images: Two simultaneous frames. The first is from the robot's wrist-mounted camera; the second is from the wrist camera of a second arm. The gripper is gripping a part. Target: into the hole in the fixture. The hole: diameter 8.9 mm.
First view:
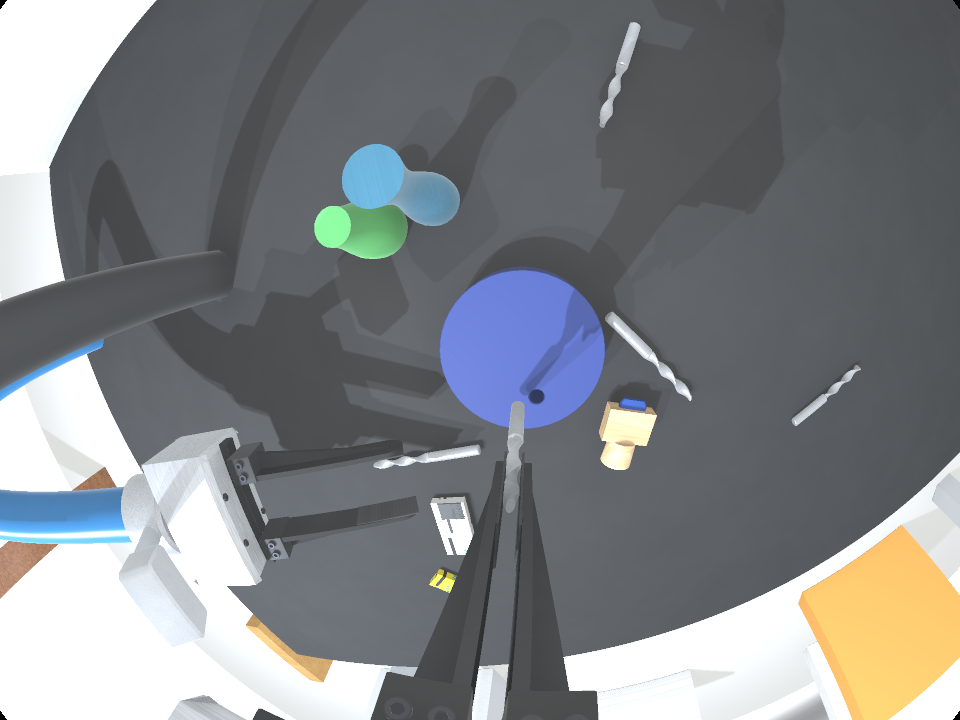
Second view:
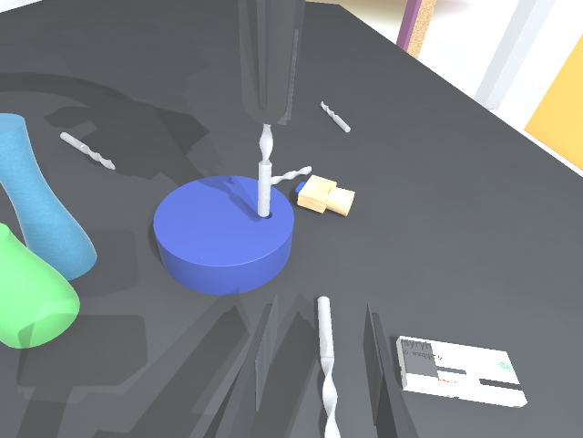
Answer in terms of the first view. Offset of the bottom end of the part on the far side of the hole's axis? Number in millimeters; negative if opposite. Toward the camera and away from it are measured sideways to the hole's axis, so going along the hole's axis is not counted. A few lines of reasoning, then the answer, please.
The first view: leading end at (518, 406), hole at (536, 396)
The second view: leading end at (263, 213), hole at (265, 214)
Let g be the gap along the axis, d the offset away from the first view's camera, and s the offset to the right in the first view
s ≈ -10.6 mm
In the first view it looks 4.6 mm out along the axis: 0.4 g + 0.91 d + 0.06 s = 4.6
In the second view it looks 0.2 mm out along the axis: 0.76 g - 0.18 d + 0.62 s = 0.2
Solving: g = 9.3 mm, d = 1.7 mm
So: 1.7
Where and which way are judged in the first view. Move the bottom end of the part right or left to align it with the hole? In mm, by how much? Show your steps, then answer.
Leading end at (518, 406), hole at (536, 396)
Gap along the axis ≈ 9.4 mm
Pushed straight in, it lands at (518, 399)
Its miss has a component of 18.4 px left
Scale that way ≈ 1.73 px/mm
Offset = 18.4 / 1.73 = 10.6 mm
So: 10.6 mm right
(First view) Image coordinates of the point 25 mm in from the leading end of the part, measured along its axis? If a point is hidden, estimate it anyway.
(516, 427)
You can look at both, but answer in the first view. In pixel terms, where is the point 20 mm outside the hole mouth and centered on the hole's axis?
(537, 412)
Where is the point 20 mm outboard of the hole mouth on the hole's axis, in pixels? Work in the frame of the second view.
(266, 190)
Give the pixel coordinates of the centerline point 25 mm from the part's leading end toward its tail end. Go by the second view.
(264, 181)
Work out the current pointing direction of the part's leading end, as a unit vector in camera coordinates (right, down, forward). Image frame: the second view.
[-0.09, 0.75, 0.66]
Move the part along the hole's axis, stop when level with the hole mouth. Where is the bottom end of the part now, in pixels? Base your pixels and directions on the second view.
(263, 224)
